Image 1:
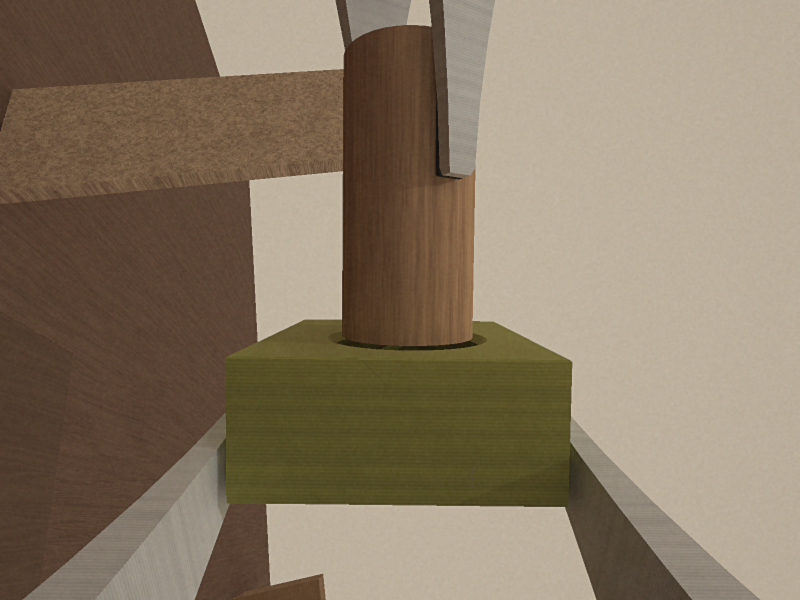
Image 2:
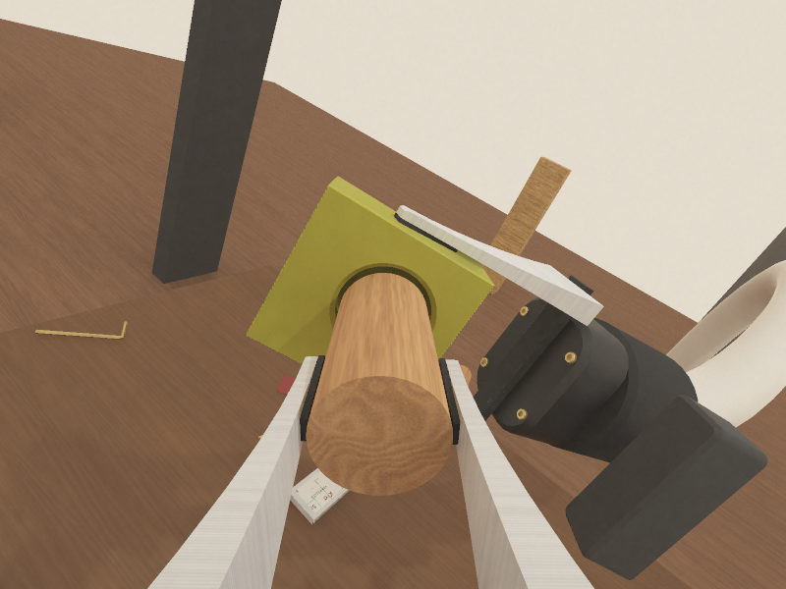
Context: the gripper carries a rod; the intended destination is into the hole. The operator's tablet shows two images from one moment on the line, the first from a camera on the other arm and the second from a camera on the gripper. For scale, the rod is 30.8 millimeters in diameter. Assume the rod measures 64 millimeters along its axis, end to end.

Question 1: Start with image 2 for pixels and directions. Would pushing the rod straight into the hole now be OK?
Yes. It's lined up and straight, so guide it straight in.

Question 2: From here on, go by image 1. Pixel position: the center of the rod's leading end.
(406, 335)

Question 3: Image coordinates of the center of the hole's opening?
(406, 336)

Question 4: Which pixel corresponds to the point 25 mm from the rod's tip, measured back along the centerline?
(408, 230)

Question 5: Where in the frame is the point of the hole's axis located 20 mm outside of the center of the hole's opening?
(407, 252)

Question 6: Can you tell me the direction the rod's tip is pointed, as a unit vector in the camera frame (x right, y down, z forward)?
[-0.01, 1.00, 0.04]

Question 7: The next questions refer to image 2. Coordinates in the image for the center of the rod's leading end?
(383, 314)

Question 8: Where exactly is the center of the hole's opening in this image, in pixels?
(383, 314)

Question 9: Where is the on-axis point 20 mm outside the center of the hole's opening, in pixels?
(382, 341)

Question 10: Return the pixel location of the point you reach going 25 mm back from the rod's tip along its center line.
(382, 349)

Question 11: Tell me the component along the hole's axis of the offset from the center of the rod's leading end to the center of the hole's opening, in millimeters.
0.4 mm

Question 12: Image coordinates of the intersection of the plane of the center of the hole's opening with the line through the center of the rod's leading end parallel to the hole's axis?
(383, 314)

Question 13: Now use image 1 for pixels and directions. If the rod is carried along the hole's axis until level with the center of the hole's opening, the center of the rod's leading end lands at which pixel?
(406, 336)
